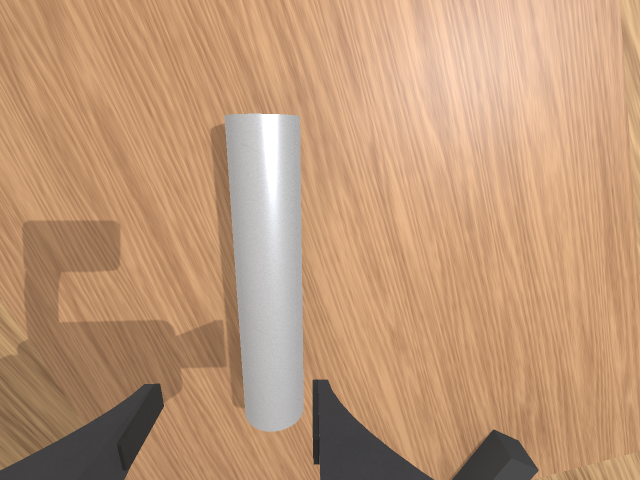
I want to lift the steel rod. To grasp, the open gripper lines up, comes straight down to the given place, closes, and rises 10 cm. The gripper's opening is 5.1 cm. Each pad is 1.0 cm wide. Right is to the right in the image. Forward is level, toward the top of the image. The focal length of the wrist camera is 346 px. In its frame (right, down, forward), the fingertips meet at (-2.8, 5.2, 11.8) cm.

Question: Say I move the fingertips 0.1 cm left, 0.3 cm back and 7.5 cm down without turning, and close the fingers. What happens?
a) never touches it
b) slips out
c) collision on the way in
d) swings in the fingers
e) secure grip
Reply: a
